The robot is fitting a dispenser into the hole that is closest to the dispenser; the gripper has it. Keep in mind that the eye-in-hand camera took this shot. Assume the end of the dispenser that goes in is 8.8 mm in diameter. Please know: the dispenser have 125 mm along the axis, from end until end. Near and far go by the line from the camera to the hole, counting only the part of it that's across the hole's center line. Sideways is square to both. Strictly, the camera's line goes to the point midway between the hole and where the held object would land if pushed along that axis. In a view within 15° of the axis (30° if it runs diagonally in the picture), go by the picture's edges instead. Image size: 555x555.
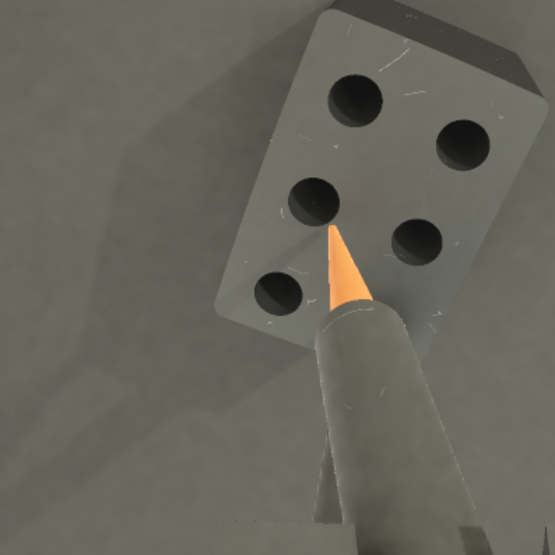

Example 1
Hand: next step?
Swing the dispenser's rear end 9 deg left and 7 deg away from the camera, pivoting on its tip. Move the dispenser 5.5 mm left and 3.1 mm towards the camera. Then push it straight in.

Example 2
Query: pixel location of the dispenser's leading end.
(332, 228)

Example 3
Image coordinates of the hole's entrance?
(313, 202)

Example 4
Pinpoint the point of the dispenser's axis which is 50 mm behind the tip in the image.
(359, 336)

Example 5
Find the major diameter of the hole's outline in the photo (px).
52 px

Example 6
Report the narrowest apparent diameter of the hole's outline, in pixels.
48 px

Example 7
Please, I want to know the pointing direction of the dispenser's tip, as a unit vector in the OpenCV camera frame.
[-0.22, -0.46, 0.86]

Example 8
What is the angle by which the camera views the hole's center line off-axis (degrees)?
22 deg

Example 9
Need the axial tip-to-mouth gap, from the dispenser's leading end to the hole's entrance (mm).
3.4 mm

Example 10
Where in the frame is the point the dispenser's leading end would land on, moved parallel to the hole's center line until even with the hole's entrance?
(334, 222)
